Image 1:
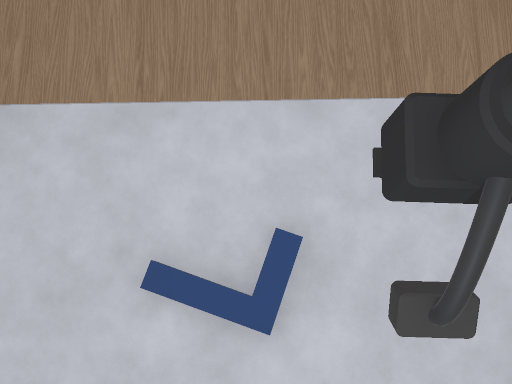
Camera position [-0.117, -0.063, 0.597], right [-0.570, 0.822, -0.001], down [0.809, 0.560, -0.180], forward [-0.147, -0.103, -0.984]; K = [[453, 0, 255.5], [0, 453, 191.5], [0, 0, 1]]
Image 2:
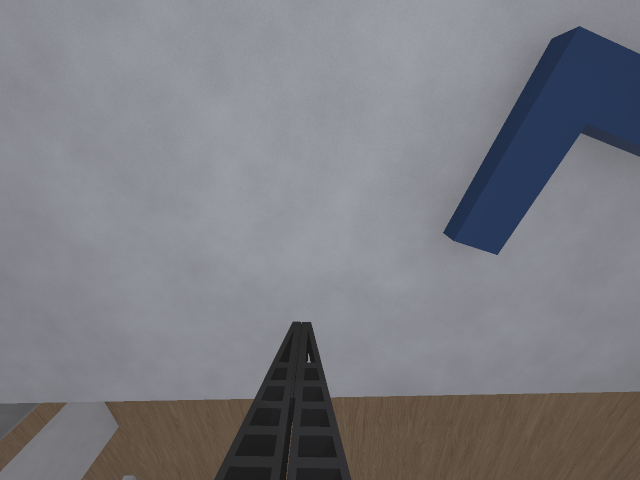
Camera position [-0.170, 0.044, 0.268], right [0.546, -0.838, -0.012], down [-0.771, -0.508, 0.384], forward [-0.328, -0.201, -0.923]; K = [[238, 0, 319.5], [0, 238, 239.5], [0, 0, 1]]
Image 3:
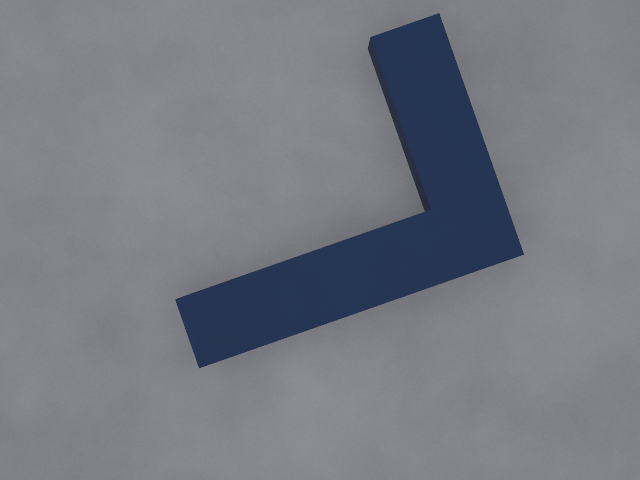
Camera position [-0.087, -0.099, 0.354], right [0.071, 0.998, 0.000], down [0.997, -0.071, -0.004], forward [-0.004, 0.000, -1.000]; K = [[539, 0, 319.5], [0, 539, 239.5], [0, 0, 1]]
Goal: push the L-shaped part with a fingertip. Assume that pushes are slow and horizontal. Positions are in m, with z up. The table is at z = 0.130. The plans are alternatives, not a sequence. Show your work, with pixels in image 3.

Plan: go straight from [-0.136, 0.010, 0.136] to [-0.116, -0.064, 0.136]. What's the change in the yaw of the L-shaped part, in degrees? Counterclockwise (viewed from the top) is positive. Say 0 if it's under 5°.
Center of mass: [377, 220]
Path: [580, 102] to [401, 165]
Looking along the push, its line passes 0.018 m right of the center of mass.
Pushing on the right turns it counterclockwise.
Answer: 14

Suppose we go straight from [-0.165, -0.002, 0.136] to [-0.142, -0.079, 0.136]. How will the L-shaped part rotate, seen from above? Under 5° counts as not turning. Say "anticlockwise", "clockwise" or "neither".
Center of mass: [377, 220]
Path: [546, 33] to [361, 102]
Looking along the push, its line passes 0.047 m right of the center of mass.
Pushing on the right turns it counterclockwise.
Answer: anticlockwise
